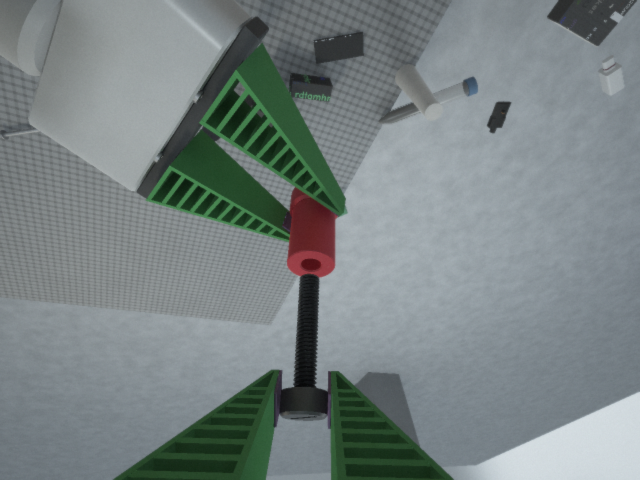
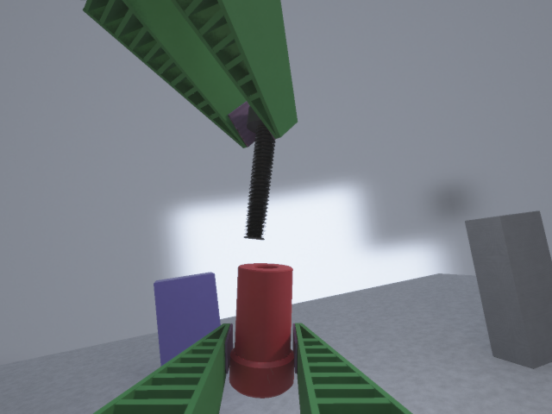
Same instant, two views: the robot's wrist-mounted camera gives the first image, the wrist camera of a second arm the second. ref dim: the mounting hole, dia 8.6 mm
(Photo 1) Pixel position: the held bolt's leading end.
[309, 278]
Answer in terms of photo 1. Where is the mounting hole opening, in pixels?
[311, 265]
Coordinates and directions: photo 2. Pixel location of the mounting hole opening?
[265, 266]
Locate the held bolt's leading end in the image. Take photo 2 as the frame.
[254, 239]
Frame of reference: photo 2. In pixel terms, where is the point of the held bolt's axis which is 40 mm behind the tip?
[266, 132]
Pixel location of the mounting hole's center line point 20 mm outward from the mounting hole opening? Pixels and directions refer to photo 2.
[267, 212]
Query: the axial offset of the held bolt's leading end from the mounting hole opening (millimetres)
10 mm
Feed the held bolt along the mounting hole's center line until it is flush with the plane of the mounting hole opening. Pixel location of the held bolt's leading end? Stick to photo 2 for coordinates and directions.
[252, 267]
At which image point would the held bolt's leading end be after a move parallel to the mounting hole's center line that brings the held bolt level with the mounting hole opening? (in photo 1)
[310, 257]
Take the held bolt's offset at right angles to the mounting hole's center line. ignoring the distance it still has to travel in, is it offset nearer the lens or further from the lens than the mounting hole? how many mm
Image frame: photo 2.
nearer the lens, 4 mm
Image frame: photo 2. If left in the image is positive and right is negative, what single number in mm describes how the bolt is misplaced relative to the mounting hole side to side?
+5 mm
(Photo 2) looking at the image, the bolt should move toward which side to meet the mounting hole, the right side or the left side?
the right side
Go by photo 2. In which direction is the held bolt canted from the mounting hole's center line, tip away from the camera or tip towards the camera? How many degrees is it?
towards, 4 degrees
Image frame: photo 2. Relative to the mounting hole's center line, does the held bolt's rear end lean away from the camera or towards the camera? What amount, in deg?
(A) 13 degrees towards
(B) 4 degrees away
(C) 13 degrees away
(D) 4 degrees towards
B
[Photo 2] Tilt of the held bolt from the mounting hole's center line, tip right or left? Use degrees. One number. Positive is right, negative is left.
-4
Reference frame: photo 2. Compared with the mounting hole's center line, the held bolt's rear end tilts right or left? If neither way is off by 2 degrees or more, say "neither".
right
